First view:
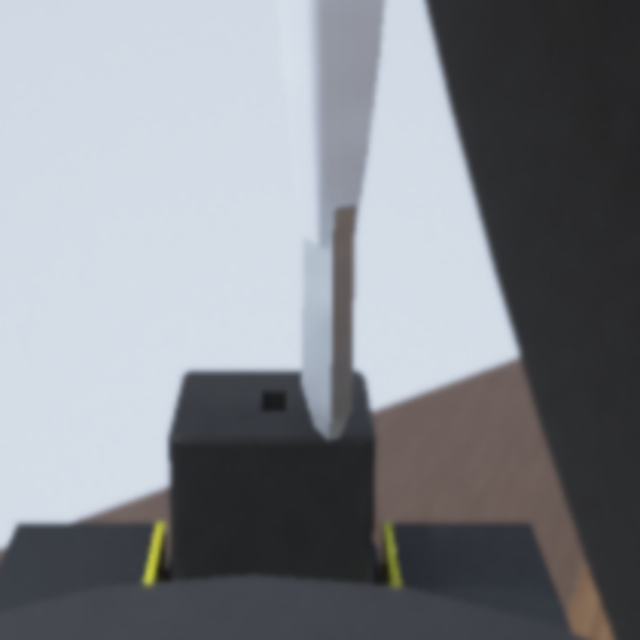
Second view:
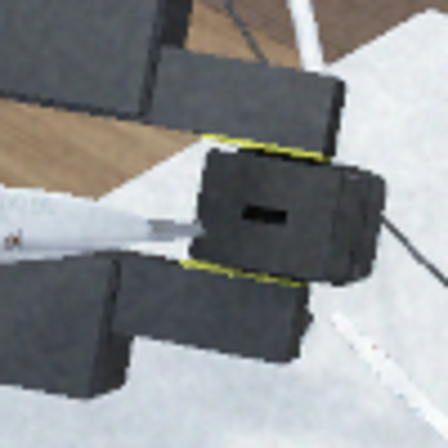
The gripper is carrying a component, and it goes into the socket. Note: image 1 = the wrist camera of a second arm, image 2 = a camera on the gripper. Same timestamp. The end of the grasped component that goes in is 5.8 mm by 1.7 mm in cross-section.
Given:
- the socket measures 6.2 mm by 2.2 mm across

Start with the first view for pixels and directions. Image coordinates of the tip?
[326, 432]

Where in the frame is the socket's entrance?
[272, 400]

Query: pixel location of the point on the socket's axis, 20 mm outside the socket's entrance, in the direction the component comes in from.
[271, 155]

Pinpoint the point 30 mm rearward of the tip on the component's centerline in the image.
[330, 29]

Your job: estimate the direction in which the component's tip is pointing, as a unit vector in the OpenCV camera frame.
[0.00, 0.88, 0.47]

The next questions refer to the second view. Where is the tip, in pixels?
[192, 232]

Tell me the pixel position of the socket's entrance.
[264, 215]

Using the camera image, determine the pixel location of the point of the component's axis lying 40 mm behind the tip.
[21, 226]

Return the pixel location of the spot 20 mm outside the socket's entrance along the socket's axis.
[220, 213]

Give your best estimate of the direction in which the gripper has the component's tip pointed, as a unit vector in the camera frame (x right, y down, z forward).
[0.17, 0.02, 0.99]

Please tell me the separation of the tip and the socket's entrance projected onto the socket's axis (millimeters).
0.3 mm

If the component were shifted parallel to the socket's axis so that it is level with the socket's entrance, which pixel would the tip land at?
[193, 232]

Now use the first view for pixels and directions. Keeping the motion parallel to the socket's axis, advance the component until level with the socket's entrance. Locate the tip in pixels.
[326, 436]

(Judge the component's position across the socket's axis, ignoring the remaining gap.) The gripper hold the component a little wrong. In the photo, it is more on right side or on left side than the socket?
Right side

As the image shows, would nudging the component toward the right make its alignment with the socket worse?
Yes

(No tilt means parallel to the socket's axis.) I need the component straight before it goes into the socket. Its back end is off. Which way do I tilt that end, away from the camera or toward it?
Away from the camera.

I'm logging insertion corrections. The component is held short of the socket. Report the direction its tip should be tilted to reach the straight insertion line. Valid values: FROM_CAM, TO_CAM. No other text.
TO_CAM

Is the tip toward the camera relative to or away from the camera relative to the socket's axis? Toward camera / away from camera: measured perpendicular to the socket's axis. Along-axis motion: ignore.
Toward

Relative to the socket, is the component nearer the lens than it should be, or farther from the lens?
Nearer

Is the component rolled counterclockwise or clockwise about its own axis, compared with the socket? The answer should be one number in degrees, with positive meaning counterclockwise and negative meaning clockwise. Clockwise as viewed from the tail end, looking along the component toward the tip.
21

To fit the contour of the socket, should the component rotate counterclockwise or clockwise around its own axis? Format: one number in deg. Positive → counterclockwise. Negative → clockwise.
-21

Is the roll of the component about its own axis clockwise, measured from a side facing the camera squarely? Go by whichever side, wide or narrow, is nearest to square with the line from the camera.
No

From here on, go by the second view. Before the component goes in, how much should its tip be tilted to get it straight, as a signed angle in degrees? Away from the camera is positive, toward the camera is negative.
+6°

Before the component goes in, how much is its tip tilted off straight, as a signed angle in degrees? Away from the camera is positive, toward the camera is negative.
-6°
